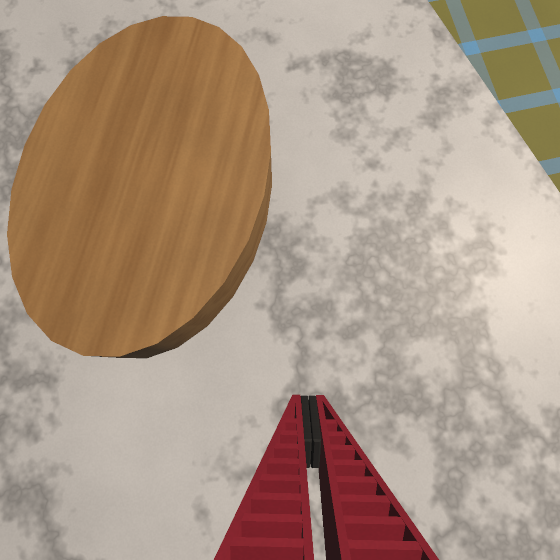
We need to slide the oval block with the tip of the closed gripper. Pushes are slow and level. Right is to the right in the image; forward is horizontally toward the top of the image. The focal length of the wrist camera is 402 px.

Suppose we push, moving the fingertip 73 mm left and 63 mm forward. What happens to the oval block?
It slides, and turns clockwise by about 30° (seen from above).
